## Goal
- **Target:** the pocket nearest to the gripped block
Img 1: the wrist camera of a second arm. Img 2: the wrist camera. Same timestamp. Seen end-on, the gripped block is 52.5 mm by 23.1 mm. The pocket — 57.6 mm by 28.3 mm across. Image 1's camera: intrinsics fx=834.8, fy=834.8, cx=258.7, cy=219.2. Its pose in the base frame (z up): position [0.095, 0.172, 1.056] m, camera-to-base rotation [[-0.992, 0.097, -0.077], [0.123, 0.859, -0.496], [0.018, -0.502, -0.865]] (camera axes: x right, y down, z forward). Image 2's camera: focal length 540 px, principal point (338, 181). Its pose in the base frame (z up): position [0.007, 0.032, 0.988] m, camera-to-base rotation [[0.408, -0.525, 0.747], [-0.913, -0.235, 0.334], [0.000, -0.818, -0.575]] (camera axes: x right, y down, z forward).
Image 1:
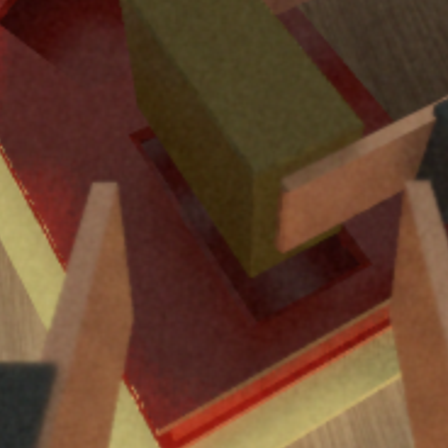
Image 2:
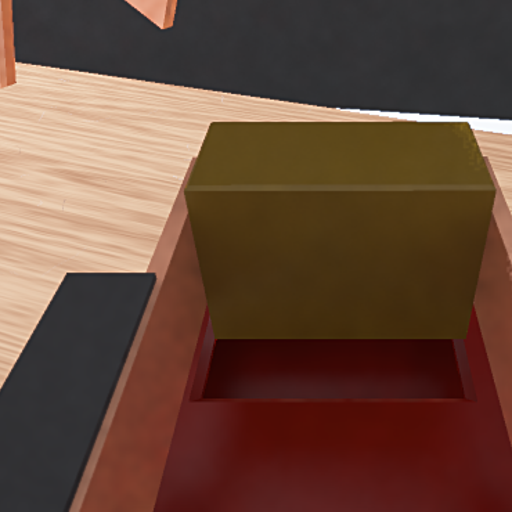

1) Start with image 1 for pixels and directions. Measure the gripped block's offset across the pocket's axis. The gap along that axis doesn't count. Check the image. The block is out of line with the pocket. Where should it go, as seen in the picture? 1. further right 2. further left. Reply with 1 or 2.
1

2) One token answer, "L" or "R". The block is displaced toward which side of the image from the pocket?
L

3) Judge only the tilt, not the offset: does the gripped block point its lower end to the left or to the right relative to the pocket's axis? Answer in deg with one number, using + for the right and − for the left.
0
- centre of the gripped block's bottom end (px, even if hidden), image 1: (235, 167)
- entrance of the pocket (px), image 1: (245, 196)
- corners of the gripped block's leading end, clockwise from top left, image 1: (141, 109), (220, 74), (336, 230), (251, 275)
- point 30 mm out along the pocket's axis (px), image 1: (245, 121)
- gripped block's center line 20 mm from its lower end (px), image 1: (235, 114)
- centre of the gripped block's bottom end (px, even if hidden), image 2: (340, 299)
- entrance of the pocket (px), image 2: (333, 340)
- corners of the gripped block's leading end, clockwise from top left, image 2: (235, 265), (444, 265), (461, 338), (219, 338)
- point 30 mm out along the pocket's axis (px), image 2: (332, 245)
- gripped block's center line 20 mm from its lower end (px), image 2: (340, 232)
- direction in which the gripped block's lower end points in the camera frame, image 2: [0.00, 0.81, 0.58]
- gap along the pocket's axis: 12.0 mm
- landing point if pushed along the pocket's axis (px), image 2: (340, 333)
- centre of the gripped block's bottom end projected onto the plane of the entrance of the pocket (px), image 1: (235, 195)
